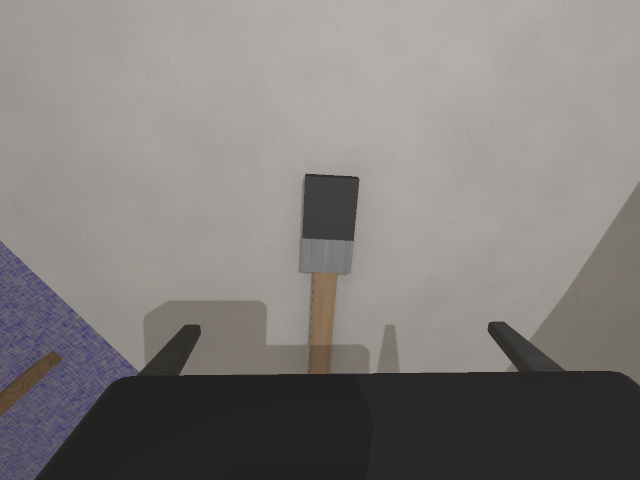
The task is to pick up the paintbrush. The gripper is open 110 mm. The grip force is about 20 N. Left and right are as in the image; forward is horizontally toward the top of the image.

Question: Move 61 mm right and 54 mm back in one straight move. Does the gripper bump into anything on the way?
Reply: No.

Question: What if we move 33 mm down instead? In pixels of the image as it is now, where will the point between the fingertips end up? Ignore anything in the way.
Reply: [340, 289]

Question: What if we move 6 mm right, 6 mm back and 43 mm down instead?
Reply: [349, 291]
